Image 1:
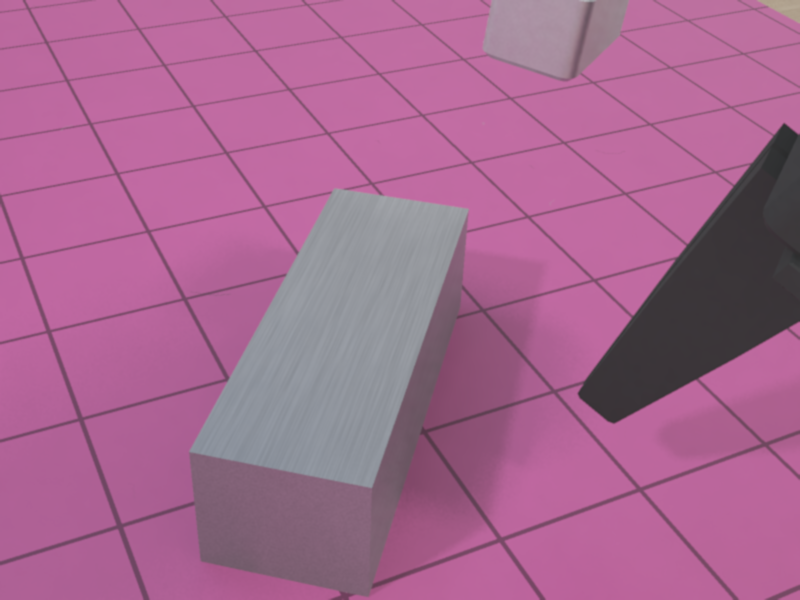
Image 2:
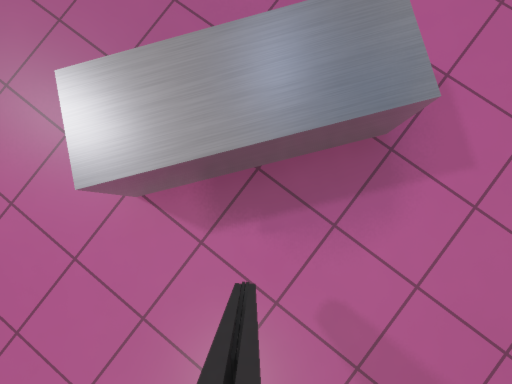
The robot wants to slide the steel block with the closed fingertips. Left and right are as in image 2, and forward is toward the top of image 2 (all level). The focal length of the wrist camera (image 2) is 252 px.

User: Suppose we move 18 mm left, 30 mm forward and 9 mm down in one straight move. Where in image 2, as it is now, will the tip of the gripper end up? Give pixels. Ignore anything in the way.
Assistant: (207, 218)

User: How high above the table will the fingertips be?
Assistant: 32 mm

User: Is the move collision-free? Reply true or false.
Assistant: true

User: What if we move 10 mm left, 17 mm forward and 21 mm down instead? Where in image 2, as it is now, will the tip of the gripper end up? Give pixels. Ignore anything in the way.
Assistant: (230, 244)

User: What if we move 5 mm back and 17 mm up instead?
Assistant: (241, 326)

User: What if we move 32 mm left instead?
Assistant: (168, 293)
